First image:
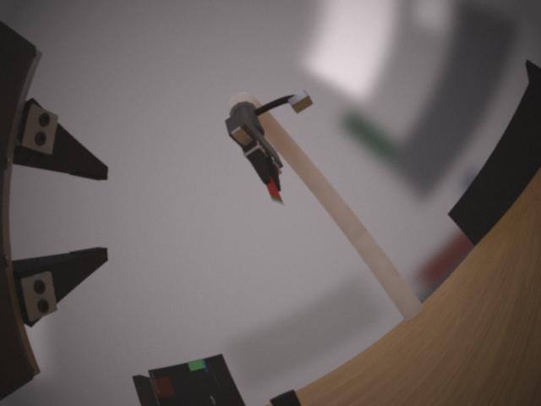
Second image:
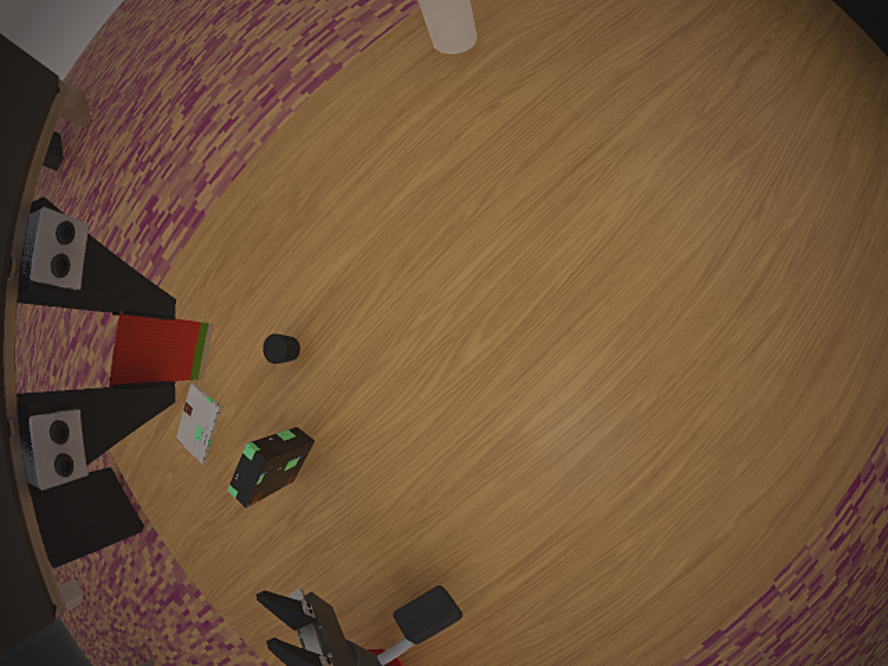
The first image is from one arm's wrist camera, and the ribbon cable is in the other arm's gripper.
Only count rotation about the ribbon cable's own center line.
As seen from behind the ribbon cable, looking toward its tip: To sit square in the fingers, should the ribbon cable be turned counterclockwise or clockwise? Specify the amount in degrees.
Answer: Counterclockwise, 14°

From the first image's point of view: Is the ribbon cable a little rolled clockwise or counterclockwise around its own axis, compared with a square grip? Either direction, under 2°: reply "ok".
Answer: Counterclockwise
